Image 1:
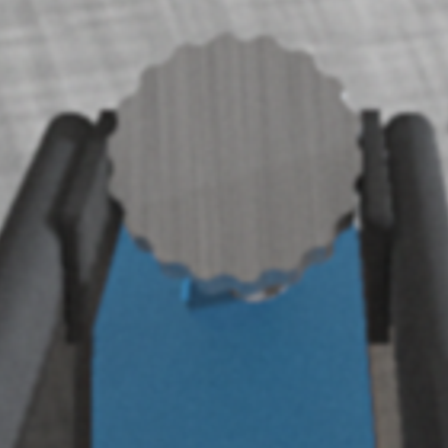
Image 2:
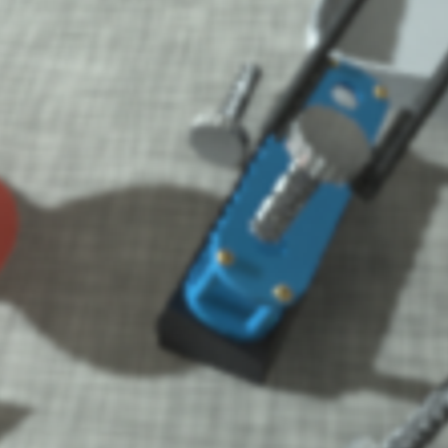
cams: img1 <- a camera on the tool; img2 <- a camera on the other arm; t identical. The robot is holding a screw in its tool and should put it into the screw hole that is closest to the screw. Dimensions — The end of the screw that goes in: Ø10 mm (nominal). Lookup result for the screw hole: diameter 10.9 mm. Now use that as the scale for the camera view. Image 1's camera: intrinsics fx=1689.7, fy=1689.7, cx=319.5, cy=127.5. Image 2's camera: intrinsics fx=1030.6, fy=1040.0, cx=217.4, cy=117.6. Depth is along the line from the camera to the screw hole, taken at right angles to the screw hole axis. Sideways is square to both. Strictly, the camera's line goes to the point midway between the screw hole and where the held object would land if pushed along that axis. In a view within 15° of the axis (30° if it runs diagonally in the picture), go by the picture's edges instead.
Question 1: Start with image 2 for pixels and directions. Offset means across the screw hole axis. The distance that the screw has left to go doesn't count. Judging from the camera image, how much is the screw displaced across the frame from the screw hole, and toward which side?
3.1 mm toward the left

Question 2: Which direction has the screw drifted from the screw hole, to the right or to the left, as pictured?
It has drifted to the left.

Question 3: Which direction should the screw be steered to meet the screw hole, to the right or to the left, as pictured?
It should be steered to the right.

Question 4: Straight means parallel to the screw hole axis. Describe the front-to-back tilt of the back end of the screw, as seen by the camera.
Leaning away from the camera

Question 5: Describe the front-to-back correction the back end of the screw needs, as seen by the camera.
Leaning toward the camera
